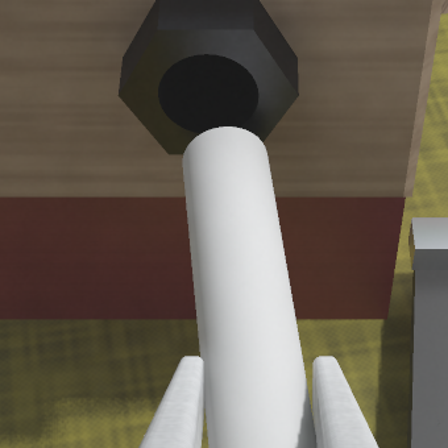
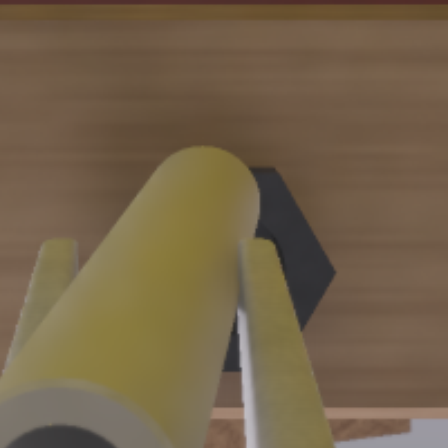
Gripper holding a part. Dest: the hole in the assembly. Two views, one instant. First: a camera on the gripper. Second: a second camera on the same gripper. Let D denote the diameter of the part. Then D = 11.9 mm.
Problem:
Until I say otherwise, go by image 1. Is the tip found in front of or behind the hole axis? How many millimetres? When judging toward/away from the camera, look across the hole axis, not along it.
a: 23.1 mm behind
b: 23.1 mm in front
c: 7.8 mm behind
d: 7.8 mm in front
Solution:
c
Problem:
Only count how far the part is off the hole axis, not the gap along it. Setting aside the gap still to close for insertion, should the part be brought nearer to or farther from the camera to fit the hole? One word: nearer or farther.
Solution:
nearer
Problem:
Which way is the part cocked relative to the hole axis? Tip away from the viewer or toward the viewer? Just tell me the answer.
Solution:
away
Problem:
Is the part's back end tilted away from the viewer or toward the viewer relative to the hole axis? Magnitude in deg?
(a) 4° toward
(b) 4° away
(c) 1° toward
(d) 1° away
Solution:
a
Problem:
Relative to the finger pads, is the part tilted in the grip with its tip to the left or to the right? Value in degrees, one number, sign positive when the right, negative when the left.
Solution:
-6
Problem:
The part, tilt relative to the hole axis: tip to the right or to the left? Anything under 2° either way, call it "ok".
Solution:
left
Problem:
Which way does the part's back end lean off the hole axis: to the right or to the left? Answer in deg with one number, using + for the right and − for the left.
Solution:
6
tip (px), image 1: (225, 161)
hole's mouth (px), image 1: (208, 95)
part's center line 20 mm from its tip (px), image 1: (238, 262)
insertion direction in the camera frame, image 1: [0.00, -0.80, 0.60]
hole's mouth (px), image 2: (221, 272)
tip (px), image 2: (202, 202)
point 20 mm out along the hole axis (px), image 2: (230, 304)
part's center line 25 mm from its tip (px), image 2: (181, 249)
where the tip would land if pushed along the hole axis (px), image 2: (201, 198)
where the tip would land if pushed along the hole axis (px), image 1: (225, 140)
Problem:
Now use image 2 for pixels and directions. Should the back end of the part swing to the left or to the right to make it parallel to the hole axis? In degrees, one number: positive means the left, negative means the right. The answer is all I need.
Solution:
-6
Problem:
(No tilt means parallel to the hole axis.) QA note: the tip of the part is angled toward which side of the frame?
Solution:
Right
